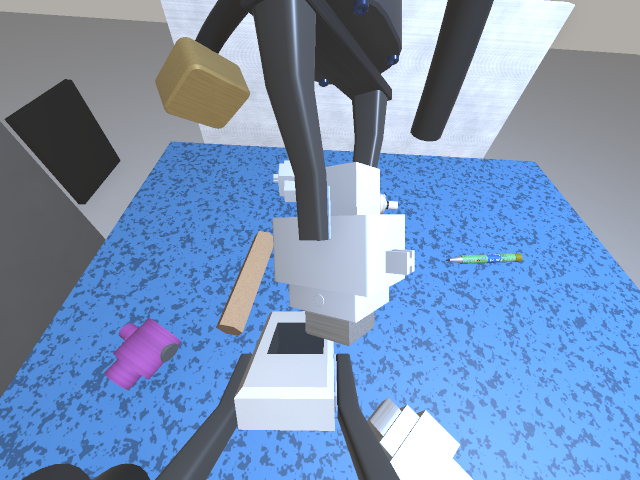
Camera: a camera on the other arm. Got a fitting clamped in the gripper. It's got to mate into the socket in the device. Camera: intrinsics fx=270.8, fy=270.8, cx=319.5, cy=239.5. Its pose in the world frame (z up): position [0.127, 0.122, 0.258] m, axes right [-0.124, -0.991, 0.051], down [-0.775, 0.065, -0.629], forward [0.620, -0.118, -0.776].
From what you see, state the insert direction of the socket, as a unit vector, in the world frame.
[-0.59, 0.00, -0.81]
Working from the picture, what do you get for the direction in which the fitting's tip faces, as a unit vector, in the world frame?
[-0.73, 0.03, -0.69]
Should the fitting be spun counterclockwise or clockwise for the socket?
Counterclockwise
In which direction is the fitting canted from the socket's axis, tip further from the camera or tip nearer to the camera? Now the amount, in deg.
nearer, 11°
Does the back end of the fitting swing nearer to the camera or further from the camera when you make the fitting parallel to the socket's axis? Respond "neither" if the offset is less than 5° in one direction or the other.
nearer
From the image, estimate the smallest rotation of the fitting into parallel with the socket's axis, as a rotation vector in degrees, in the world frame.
[-1, -11, 1]
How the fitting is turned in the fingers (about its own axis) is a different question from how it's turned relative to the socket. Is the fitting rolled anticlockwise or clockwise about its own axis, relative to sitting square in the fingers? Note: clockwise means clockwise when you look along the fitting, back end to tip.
clockwise
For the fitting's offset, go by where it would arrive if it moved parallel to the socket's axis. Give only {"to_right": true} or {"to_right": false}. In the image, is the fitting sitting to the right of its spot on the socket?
{"to_right": true}
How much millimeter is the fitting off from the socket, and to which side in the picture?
19 mm to the right
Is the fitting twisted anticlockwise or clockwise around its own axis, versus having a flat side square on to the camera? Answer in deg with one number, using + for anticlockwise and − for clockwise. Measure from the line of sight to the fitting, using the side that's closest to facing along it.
-33
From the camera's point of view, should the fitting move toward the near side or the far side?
Toward the far side.
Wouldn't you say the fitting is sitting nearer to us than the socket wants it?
Yes
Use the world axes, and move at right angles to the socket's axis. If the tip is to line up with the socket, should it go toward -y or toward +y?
+y
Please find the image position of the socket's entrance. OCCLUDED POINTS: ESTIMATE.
[298, 336]
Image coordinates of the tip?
[340, 330]
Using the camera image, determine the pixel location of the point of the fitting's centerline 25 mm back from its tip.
[339, 274]
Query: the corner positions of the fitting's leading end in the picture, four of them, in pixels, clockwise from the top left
[307, 333], [334, 318], [372, 328], [348, 346]
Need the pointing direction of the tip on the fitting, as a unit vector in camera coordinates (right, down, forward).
[0.02, 1.00, 0.08]
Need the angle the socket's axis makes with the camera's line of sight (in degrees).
55°
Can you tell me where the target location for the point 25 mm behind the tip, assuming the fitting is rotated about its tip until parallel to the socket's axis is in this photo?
[340, 277]
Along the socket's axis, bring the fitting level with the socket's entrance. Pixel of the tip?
[340, 336]
